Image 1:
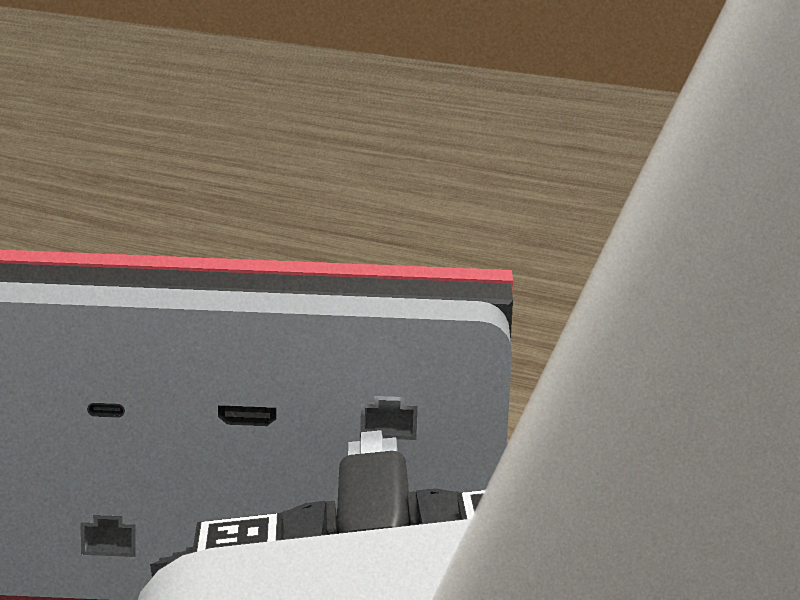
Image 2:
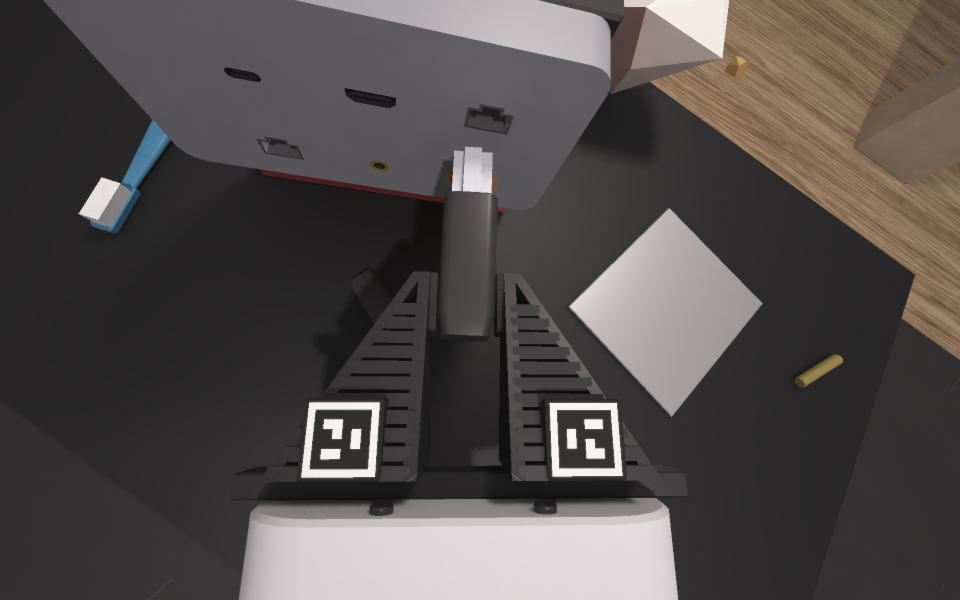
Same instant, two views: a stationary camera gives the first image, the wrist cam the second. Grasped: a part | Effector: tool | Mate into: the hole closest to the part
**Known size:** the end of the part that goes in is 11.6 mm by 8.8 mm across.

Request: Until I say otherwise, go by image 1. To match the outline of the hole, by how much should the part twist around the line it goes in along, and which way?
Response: Clockwise, 7.7°.

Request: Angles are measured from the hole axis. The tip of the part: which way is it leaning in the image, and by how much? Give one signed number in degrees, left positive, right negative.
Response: 2.3°

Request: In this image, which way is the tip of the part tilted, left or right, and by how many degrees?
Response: Left, 2.3 degrees

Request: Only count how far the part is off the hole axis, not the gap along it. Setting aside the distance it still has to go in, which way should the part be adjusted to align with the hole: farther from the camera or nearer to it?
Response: Nearer

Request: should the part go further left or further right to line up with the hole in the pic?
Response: further right

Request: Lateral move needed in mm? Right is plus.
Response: 3 mm
